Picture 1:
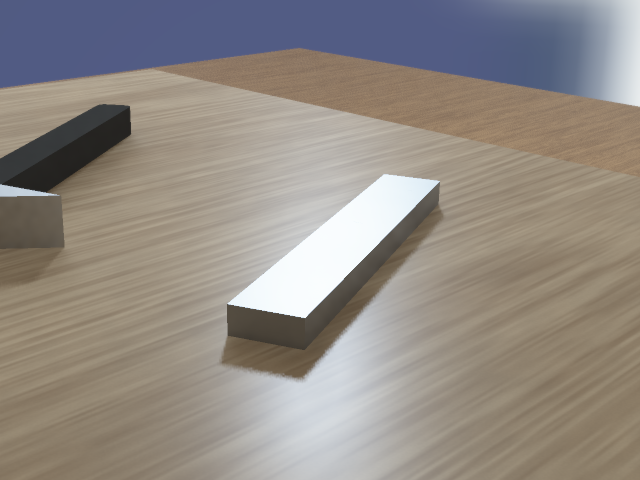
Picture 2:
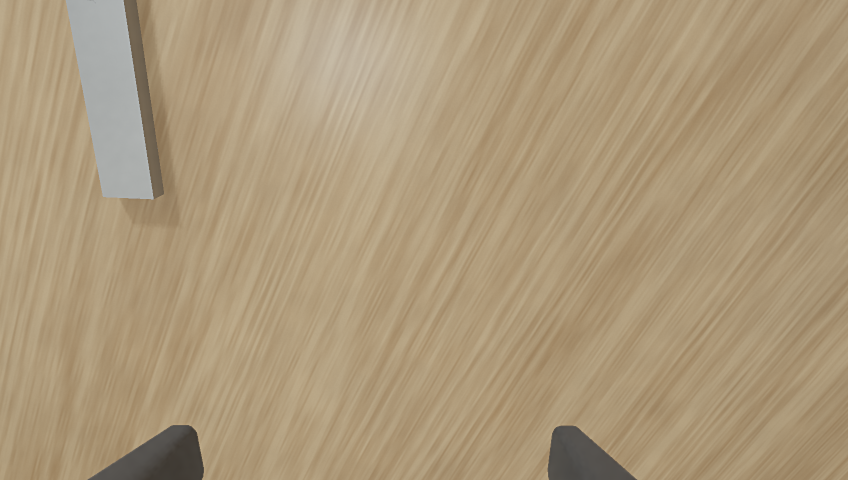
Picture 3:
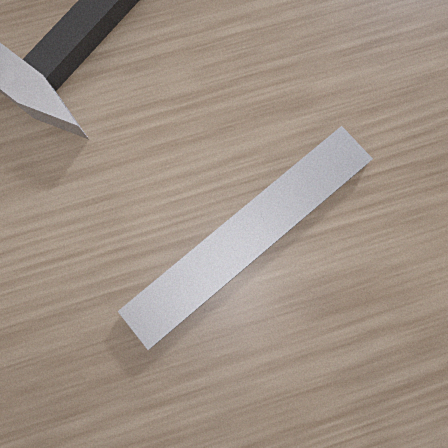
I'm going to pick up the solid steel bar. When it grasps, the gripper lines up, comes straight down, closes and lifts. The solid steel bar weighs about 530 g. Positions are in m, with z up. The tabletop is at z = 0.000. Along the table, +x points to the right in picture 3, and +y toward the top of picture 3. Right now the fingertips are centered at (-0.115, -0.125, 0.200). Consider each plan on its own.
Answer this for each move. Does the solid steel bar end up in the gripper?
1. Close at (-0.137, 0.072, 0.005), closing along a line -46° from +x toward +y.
Yes.
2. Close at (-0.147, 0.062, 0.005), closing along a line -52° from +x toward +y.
Yes.
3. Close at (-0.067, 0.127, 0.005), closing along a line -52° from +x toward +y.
No.
